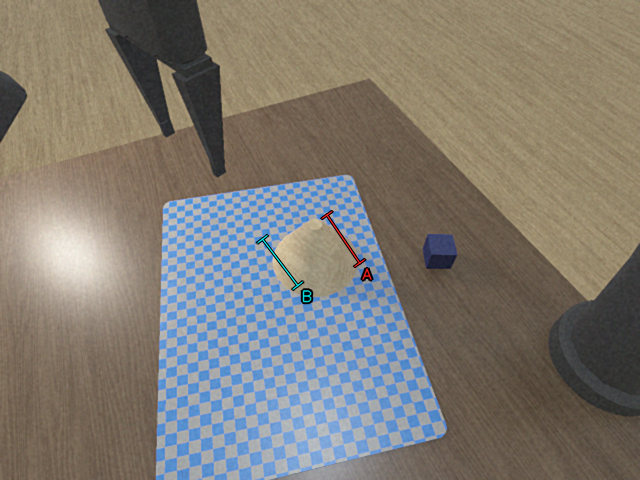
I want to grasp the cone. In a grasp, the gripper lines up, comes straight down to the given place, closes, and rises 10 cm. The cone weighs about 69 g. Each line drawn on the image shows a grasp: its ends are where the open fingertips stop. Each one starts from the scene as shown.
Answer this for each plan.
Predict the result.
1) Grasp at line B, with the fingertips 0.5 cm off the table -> A finger hits the cone on the way in.
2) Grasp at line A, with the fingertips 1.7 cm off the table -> It slips out as the fingers close.
